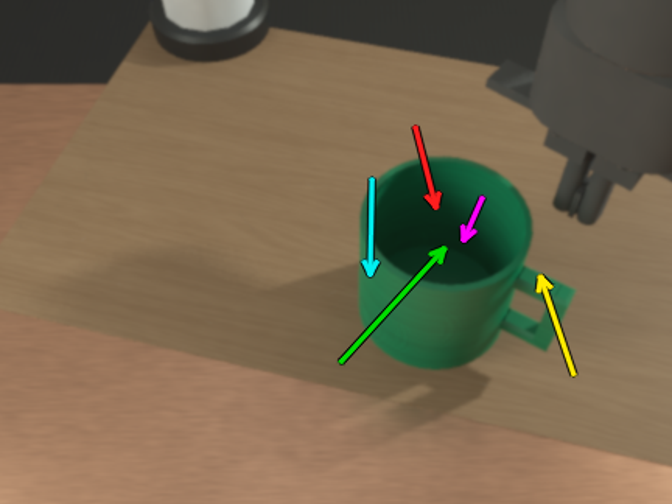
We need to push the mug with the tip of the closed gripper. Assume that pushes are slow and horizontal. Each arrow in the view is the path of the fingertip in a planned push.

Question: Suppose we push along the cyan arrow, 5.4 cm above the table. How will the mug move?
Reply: It slides, and turns counterclockwise by about 45° (seen from above).

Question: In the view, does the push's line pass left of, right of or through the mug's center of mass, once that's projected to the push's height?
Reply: Left of it

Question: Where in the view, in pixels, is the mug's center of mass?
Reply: (446, 277)

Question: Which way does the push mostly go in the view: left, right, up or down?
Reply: down

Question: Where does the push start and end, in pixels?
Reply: From (372, 179) to (370, 274)
